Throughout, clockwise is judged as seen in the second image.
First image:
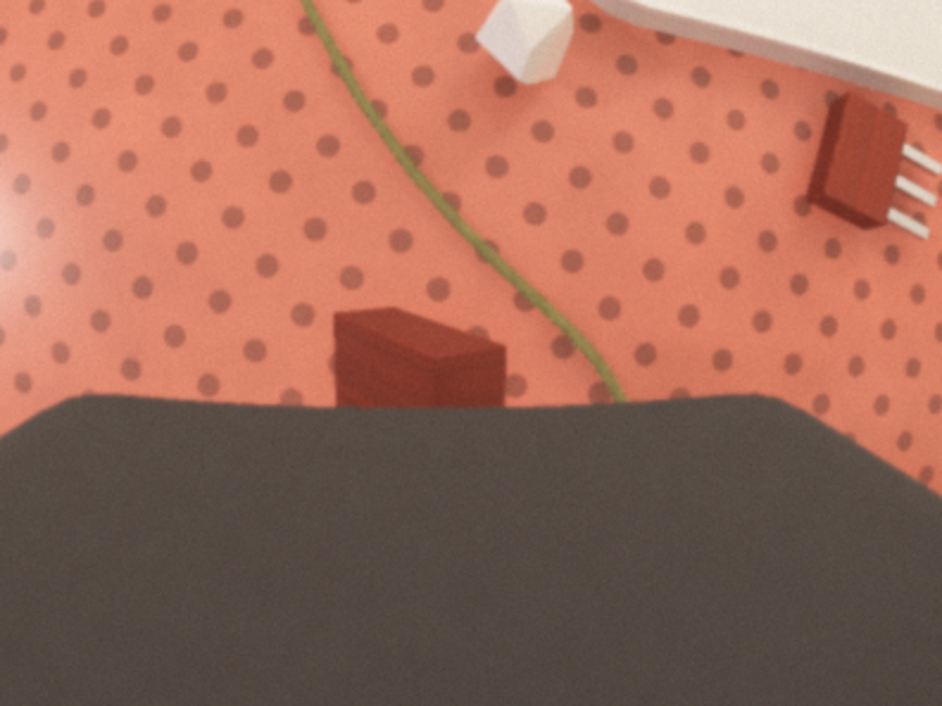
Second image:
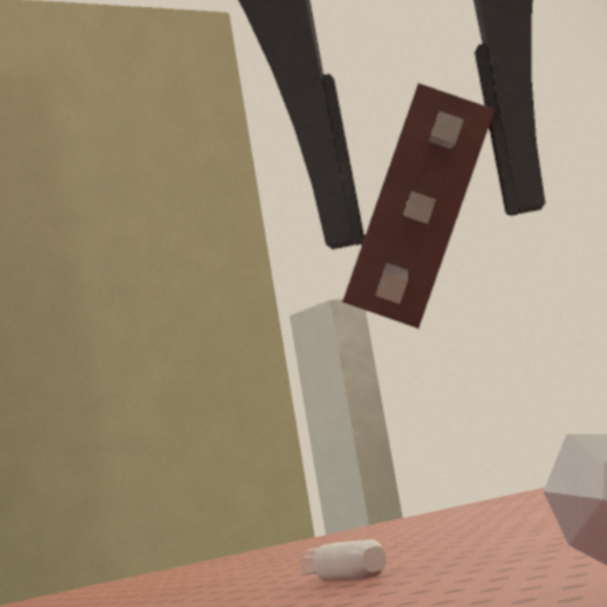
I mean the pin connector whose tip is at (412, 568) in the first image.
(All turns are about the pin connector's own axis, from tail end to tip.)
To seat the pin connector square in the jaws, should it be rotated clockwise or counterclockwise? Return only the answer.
Counterclockwise
